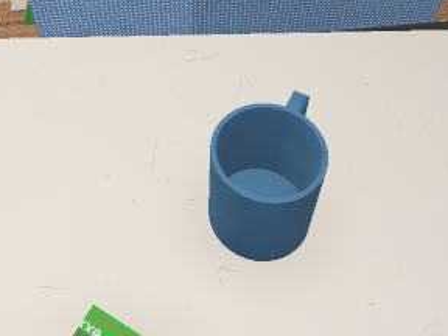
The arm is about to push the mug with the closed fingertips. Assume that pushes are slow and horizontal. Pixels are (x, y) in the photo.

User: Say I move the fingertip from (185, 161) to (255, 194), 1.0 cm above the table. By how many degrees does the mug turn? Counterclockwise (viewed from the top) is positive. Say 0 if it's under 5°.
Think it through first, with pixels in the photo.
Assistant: In the photo, it goes mostly right.
The center of mass is at (266, 180). Projected to the push's height, it's at (263, 198).
The push's line passes through the center of mass.
Pushing right, through the center of mass, slides it with almost no turn.
Answer: 0
